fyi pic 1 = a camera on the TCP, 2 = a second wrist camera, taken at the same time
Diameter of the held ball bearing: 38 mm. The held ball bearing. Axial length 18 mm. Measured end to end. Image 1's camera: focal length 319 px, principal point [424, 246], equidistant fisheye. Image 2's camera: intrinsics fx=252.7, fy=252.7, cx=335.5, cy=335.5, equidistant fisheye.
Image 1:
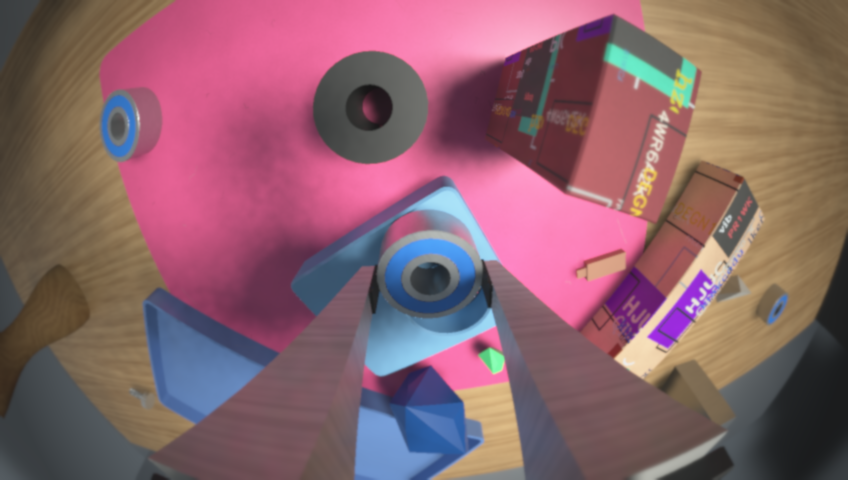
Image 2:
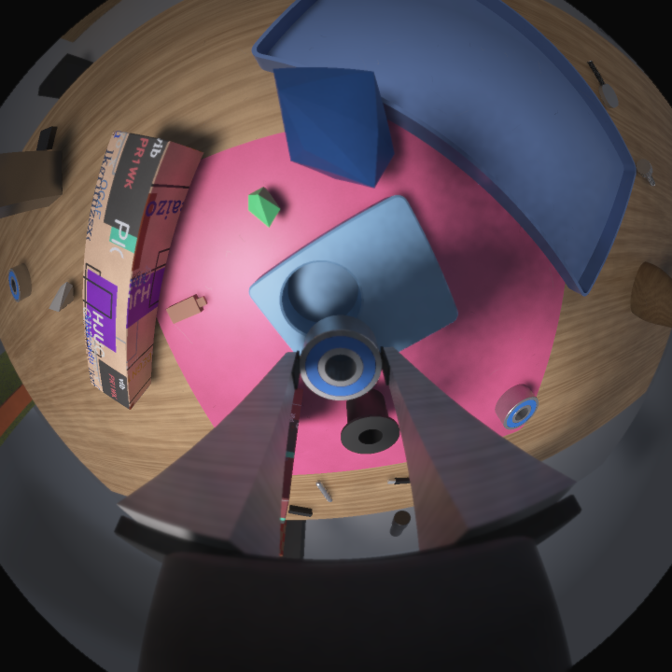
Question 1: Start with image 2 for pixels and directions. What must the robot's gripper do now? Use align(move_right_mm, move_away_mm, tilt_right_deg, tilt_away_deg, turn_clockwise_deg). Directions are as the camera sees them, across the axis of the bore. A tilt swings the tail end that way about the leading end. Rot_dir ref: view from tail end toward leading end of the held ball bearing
align(-9.7, -25.3, 2, 3, 0)
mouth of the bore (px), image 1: [448, 302]
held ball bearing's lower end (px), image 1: [428, 253]
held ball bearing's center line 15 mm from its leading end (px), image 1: [430, 274]
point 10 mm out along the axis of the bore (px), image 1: [450, 316]
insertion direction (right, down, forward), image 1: [-0.01, -0.44, 0.90]
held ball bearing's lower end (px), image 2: [340, 349]
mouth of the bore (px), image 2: [321, 302]
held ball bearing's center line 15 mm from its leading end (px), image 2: [340, 364]
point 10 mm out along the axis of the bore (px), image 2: [320, 310]
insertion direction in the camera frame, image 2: [-0.01, -0.47, 0.88]
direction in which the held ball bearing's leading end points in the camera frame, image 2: [0.02, -0.42, 0.91]
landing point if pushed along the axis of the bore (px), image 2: [340, 348]
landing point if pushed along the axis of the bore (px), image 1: [427, 251]
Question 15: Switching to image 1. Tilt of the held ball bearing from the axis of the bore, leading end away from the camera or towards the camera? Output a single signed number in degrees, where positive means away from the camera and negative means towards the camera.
-3.2
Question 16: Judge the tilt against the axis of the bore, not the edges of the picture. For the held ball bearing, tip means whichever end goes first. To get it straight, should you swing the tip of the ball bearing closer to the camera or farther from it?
farther
